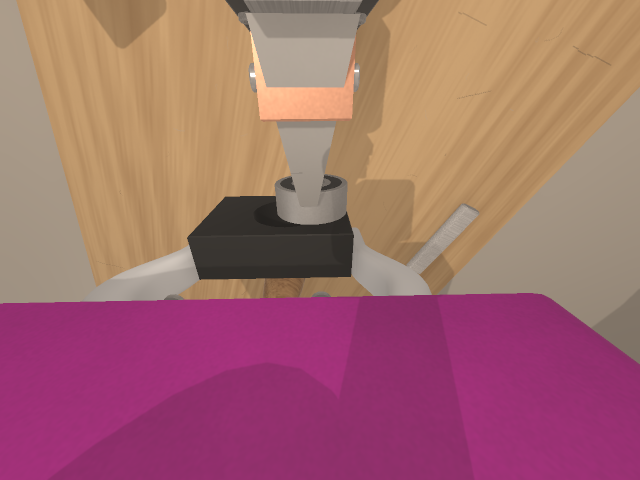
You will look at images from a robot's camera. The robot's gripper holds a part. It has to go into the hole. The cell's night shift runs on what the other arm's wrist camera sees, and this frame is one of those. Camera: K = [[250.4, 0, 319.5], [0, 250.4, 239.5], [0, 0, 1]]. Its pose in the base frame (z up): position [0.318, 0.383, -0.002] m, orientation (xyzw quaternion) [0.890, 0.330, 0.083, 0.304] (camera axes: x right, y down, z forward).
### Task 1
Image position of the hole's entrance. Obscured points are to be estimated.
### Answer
[288, 212]

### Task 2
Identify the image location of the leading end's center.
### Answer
[312, 210]

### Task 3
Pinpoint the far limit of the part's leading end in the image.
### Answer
[310, 199]

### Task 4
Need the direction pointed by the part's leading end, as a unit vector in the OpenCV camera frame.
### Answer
[0.01, 0.88, 0.47]

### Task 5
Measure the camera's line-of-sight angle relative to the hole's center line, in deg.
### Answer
68 degrees

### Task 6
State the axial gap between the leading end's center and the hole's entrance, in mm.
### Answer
0.6 mm

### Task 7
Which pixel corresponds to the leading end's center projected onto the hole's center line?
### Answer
[288, 210]

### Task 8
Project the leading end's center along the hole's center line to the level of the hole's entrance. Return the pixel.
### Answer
[312, 211]

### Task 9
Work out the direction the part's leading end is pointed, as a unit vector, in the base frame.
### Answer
[0.65, -0.75, 0.15]

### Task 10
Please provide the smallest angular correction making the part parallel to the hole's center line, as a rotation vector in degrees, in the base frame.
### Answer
[1, 0, 0]

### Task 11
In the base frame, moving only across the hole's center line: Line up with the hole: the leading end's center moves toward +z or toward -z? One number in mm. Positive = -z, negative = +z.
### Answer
-0.7
